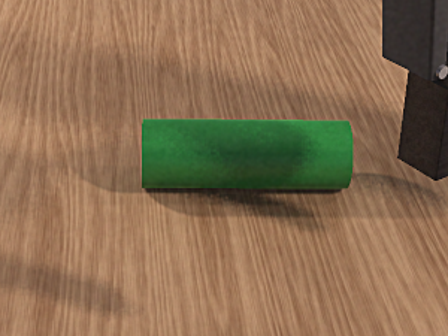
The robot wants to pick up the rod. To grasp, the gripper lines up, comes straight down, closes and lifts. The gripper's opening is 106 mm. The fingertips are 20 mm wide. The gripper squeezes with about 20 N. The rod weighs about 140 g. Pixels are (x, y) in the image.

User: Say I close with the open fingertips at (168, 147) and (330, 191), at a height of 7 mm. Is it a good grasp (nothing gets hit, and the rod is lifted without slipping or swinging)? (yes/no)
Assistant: no
